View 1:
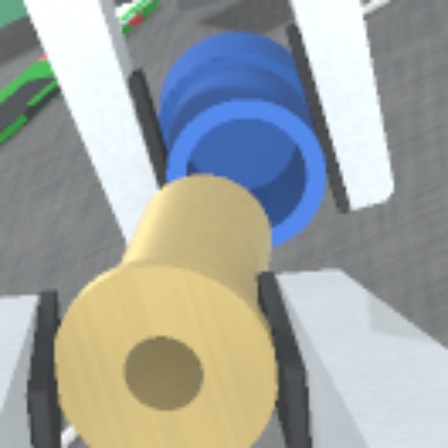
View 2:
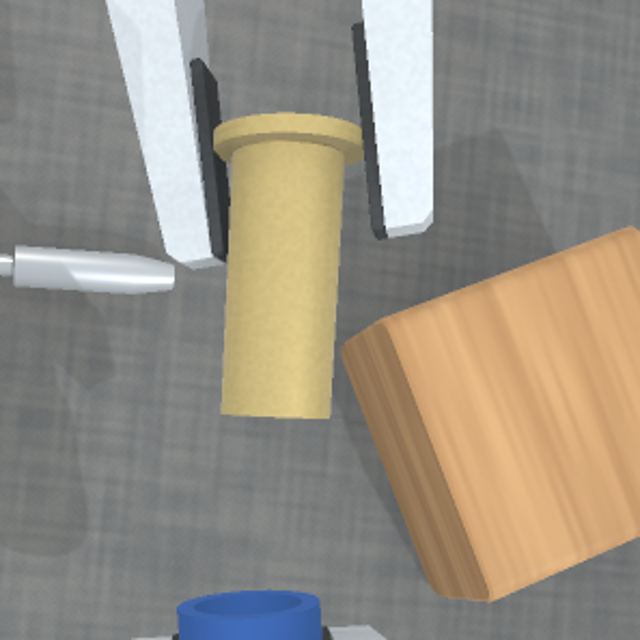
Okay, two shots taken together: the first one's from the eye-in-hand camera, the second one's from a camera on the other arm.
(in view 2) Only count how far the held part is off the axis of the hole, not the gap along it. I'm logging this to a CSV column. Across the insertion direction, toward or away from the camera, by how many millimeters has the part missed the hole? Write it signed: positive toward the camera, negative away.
1.4
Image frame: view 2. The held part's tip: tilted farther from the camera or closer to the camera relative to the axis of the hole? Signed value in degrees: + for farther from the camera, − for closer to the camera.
1
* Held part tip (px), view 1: (204, 238)
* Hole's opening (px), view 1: (246, 176)
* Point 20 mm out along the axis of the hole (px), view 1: (253, 229)
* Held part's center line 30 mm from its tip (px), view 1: (167, 358)
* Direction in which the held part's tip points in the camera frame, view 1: [0.19, -0.24, 0.95]
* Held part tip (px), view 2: (275, 416)
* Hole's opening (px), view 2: (248, 603)
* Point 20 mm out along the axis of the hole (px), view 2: (238, 445)
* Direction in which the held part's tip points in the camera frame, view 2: [-0.04, 0.99, 0.12]
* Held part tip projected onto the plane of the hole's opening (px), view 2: (286, 603)
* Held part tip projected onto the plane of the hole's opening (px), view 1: (202, 175)
